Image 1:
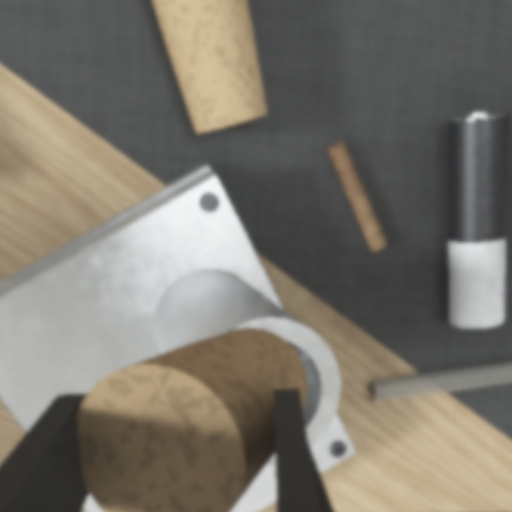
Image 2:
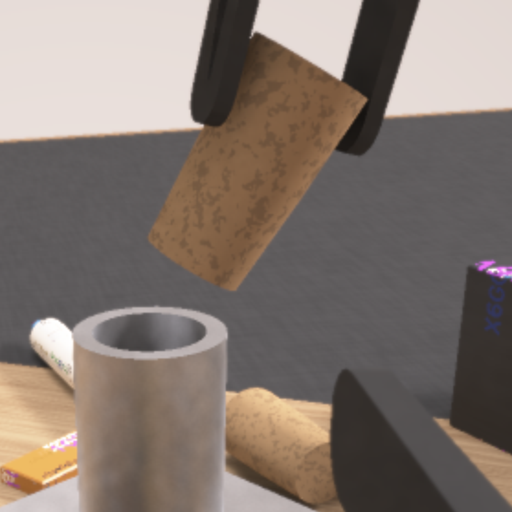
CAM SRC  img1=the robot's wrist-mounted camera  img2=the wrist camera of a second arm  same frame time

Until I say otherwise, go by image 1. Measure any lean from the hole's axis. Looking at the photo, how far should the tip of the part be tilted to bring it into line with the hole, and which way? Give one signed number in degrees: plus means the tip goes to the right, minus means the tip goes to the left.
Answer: -31.0°
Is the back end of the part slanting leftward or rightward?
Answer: It slants leftward.
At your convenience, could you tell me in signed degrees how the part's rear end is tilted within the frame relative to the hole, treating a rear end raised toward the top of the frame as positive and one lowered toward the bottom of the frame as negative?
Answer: +3.9°
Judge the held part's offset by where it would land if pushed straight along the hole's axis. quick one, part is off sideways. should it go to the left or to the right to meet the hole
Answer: to the right
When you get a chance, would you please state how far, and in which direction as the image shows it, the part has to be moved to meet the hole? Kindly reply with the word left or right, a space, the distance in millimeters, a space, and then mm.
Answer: right 7 mm
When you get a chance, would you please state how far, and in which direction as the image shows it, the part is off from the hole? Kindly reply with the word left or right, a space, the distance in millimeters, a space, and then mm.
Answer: left 7 mm
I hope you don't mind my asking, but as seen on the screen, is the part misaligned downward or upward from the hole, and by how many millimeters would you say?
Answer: Upward, 8 mm
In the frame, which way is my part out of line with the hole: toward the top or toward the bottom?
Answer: top
